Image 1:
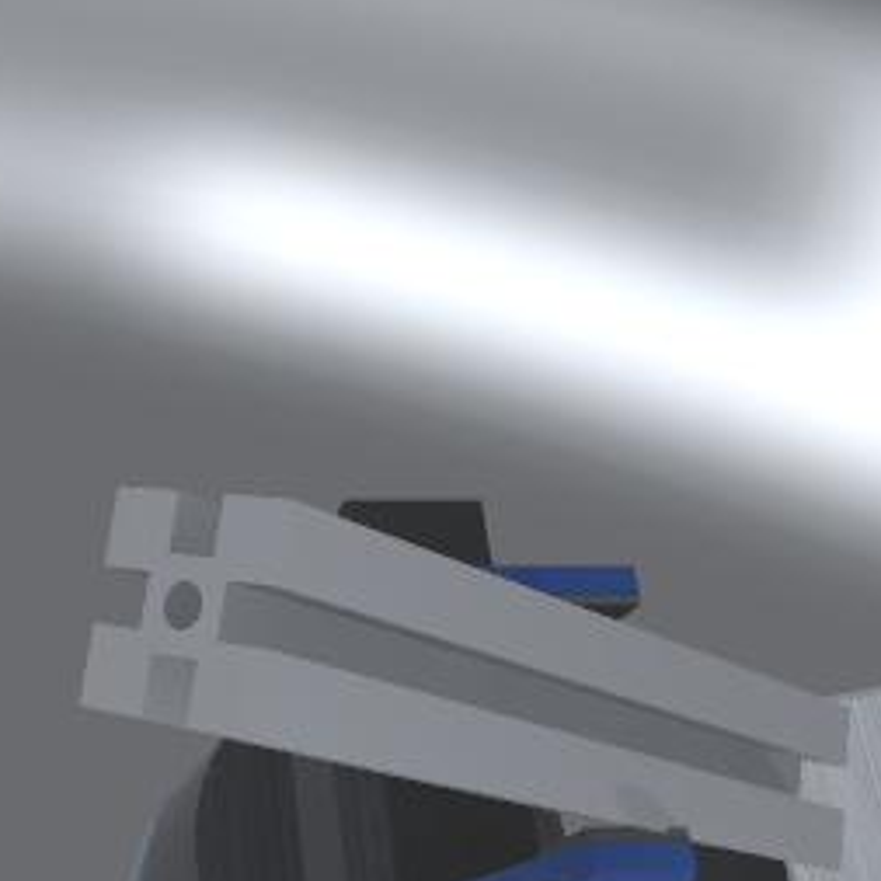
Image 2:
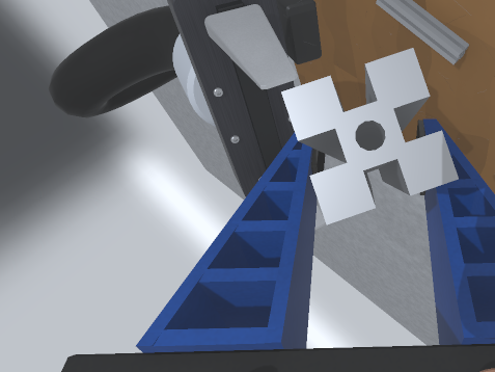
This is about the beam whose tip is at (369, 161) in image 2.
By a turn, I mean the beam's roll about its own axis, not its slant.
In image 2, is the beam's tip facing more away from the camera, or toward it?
Away
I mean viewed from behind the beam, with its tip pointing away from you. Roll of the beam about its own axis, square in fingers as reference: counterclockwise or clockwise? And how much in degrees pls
Counterclockwise, 18.2 deg
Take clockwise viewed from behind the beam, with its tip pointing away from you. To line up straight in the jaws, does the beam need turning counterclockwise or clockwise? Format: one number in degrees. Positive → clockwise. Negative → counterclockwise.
18.2
